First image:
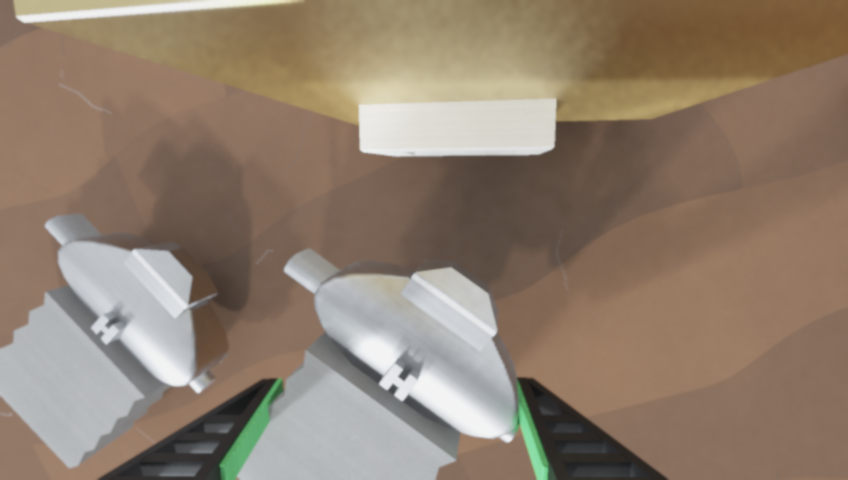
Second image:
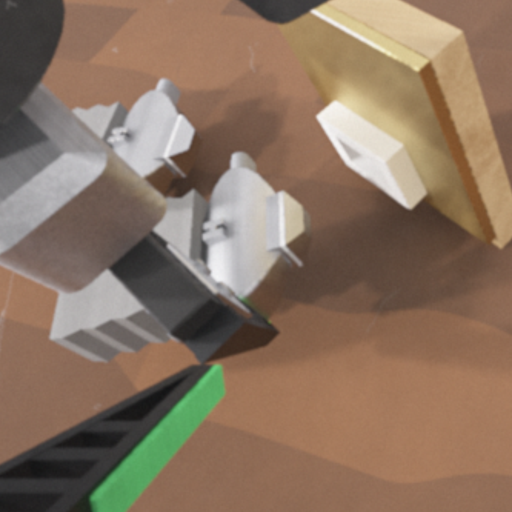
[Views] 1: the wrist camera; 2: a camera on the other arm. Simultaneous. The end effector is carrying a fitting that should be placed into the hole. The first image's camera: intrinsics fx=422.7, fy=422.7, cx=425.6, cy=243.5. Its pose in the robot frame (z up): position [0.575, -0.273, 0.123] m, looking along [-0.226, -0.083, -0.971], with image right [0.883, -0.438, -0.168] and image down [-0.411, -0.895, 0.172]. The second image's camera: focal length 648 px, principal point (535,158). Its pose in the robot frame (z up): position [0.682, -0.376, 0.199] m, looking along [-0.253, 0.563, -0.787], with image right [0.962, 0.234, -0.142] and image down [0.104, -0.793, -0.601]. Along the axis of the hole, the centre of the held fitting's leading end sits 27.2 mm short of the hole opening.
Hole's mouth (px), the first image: (460,153)
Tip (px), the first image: (470,277)
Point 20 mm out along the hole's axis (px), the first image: (459,245)
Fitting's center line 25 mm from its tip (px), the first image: (409,358)
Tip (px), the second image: (307,223)
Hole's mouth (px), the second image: (363,163)
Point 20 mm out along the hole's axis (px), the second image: (319,204)
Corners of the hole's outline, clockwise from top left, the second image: (334,135), (378,165), (392,191), (350,161)
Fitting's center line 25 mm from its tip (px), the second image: (232,247)
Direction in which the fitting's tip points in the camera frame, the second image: [0.95, -0.31, 0.04]
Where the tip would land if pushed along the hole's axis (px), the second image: (368,167)
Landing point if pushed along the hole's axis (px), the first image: (472,152)
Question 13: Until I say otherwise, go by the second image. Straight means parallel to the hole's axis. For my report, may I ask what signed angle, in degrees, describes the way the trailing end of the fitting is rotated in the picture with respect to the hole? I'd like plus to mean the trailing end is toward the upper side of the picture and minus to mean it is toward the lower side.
+25°
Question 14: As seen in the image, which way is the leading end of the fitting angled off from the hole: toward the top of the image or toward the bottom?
bottom
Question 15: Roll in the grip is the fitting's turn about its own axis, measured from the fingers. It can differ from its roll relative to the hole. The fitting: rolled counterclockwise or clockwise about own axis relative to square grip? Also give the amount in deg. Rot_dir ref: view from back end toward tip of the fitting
11° counterclockwise
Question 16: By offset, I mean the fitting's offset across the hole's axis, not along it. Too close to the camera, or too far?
Too close.
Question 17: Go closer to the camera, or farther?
Farther.
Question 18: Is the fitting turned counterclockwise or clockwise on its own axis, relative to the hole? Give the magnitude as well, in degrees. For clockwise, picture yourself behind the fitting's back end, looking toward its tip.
0°
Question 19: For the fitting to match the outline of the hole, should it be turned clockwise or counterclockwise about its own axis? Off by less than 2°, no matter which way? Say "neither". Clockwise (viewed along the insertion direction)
neither
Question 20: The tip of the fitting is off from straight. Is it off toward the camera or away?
toward
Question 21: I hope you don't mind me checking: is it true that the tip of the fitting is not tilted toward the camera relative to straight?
No
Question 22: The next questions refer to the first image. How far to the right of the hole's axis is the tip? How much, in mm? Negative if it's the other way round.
+2.5
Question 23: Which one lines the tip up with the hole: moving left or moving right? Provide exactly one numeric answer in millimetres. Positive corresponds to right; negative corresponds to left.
-2.5
